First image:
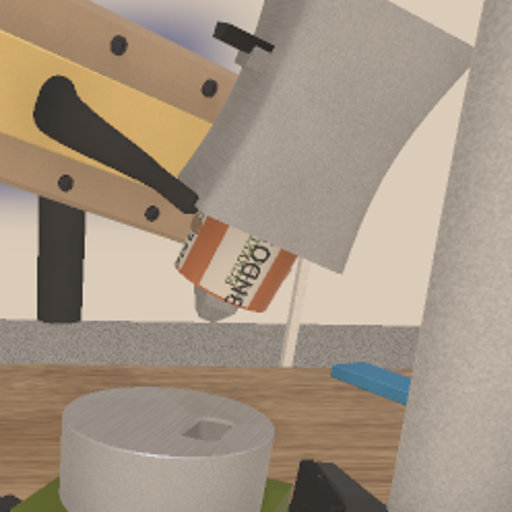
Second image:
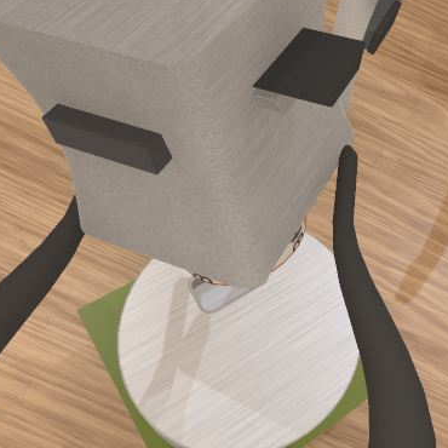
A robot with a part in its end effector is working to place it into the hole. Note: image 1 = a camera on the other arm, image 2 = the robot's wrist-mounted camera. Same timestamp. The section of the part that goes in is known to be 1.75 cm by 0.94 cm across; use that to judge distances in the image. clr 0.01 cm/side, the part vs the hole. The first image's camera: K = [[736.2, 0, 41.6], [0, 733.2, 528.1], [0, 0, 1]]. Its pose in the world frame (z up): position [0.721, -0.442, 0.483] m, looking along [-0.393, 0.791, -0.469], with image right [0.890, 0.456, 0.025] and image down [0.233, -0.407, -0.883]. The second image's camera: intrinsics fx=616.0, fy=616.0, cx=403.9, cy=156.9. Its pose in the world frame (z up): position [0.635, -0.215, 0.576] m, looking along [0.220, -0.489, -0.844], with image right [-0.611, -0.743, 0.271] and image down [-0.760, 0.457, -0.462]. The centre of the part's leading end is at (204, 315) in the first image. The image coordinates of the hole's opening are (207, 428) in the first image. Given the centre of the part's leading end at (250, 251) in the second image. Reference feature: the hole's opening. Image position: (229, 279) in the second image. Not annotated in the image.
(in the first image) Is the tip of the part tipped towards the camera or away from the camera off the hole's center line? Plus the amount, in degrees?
Away, 3.4°

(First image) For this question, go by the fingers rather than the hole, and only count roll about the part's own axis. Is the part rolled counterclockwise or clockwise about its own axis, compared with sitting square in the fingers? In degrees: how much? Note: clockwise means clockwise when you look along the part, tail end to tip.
Clockwise, 20.9°

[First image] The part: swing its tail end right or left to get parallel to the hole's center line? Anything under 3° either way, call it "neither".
Left

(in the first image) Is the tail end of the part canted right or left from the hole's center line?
Right

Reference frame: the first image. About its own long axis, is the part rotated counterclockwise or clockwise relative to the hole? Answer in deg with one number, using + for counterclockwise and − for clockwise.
30.9
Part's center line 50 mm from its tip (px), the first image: (313, 114)
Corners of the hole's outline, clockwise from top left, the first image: (179, 434), (201, 416), (233, 422), (213, 441)
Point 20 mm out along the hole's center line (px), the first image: (217, 358)
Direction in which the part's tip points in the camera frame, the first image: [-0.37, 0.75, 0.55]
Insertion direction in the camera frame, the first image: [-0.02, 0.88, 0.47]
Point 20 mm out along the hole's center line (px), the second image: (231, 254)
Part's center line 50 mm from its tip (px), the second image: (194, 71)
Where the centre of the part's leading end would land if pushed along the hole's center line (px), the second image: (243, 290)
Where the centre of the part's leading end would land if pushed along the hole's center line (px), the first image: (190, 426)

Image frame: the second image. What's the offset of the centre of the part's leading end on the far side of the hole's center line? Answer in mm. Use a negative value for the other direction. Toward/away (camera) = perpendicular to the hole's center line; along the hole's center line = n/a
-2.6

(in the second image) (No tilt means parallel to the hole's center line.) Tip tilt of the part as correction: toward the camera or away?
As correction, the tip should be tilted 15.7° away from the camera.
